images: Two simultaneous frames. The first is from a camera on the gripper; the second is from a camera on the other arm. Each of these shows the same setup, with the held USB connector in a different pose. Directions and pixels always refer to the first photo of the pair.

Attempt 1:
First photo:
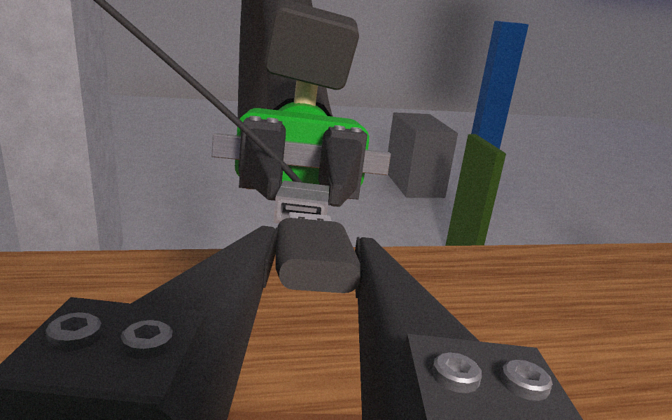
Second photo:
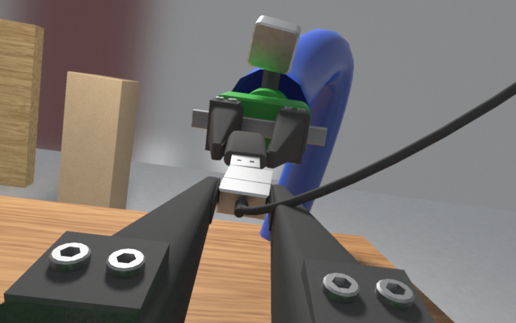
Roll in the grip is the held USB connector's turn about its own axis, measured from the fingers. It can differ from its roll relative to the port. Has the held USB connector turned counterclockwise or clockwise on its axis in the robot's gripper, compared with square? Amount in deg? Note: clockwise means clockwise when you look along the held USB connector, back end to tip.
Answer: 0°

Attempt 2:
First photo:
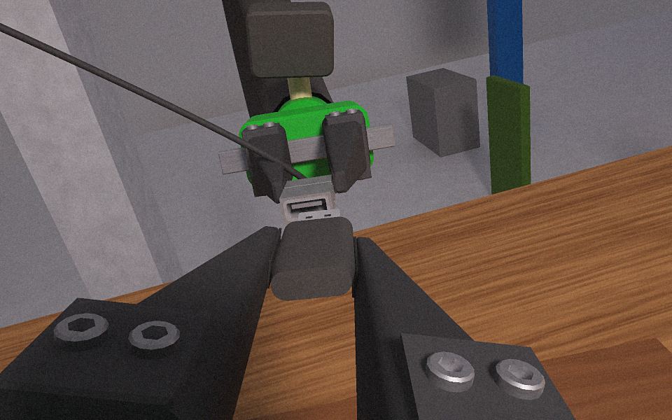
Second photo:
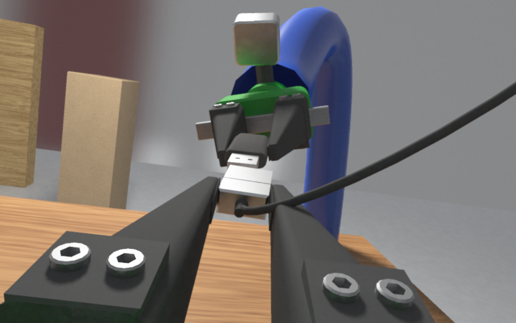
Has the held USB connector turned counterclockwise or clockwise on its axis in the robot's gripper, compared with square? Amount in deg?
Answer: 14° counterclockwise
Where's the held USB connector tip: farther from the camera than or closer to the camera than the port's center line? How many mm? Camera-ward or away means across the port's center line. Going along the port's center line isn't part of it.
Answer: 1.3 mm closer

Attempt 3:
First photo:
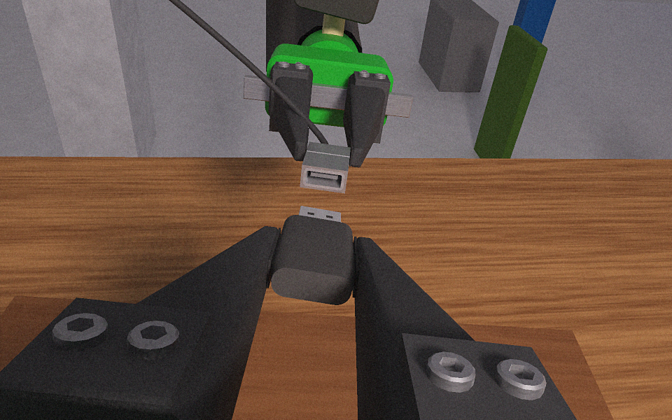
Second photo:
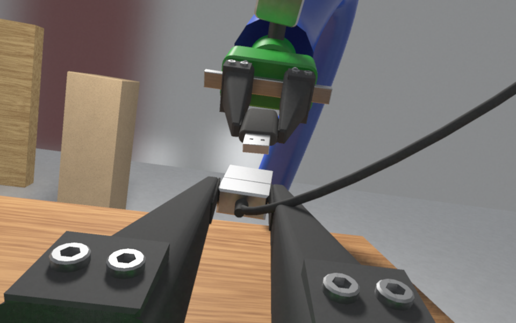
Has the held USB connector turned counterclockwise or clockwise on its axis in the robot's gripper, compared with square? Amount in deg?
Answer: 3° clockwise
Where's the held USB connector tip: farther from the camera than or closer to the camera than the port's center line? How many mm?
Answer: 2.6 mm closer

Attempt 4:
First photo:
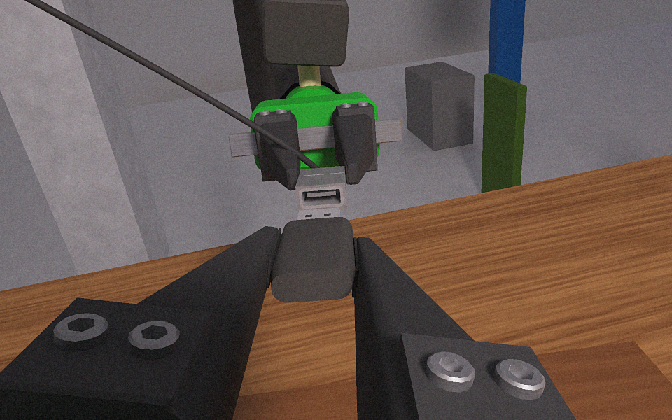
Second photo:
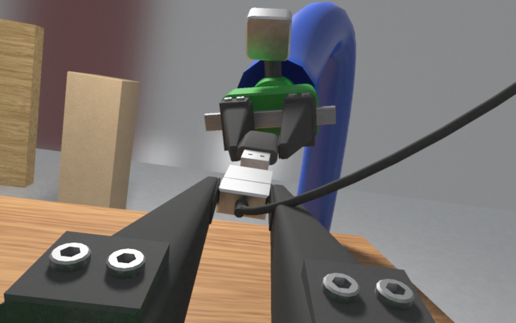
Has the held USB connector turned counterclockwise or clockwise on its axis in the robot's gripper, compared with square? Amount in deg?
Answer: 12° counterclockwise
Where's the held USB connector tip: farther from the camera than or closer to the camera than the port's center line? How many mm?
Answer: 0.1 mm farther
